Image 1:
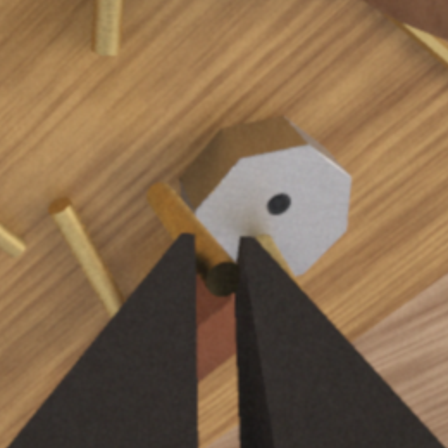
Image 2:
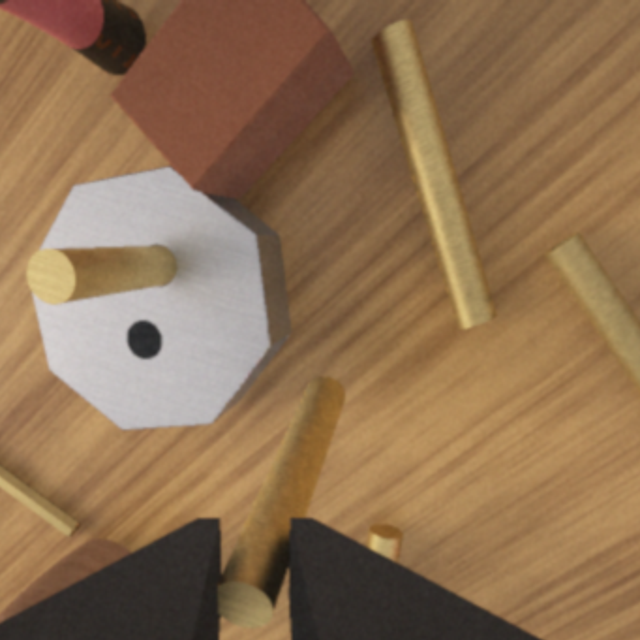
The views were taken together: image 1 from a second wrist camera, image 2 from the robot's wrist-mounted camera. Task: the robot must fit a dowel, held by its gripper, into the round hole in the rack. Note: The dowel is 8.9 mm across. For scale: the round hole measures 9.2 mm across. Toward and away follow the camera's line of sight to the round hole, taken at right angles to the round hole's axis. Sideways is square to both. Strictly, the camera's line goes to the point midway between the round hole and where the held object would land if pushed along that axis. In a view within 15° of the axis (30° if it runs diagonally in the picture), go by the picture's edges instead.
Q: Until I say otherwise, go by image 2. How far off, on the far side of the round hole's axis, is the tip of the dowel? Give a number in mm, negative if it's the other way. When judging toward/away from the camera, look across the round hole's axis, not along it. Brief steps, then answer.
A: Image 2: tip at [325, 394], round hole at [144, 339]
Image 1: tip at [159, 195], round hole at [278, 204]
Let g be the gap along the axis, d the offset away from image 2's camera, and s the offset downward in image 2
s ≈ 31.5 mm
In image 2 it looks -32.7 mm out along the axis: 0.44 g + 0.87 d - 0.2 s = -32.7
In image 1 it looks -23.4 mm out along the axis: 0.65 g + 0.05 d - 0.75 s = -23.4
Solving: g = 2.8 mm, d = -31.8 mm
Answer: -31.8
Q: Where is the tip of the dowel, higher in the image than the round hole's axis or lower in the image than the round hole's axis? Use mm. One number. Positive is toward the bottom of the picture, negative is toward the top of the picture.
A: 31.5
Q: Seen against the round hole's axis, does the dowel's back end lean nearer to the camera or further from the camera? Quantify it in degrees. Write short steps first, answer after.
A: Tip at [325, 394]
50 mm back along its center line: [267, 543]
If it were straight, that would be at [269, 469]
The difference has a component of 45.0 px further from the camera
At about 6.02 px/mm, that's 45.0 / 6.02 = 7.5 mm
Its back end leans asin(7.5 / 50) = 9° that way, so its tip points nearer to the camera
Answer: Further, 9 degrees
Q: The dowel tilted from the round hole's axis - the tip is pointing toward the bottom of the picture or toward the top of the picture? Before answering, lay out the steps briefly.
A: Tip at [325, 394]
50 mm back along its center line: [267, 543]
If it were straight, that would be at [269, 469]
The difference has a component of 67.9 px toward the bottom of the picture
At about 6.45 px/mm, that's 67.9 / 6.45 = 10.5 mm
Its back end leans asin(10.5 / 50) = 12° that way, so its tip points toward the top of the picture
Answer: Up
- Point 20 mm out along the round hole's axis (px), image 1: [301, 238]
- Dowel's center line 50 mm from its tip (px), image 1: [206, 256]
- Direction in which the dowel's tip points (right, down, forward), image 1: [-0.25, -0.34, 0.91]
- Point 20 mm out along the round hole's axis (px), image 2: [103, 354]
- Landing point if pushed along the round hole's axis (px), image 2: [327, 392]
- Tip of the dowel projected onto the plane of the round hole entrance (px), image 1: [158, 191]
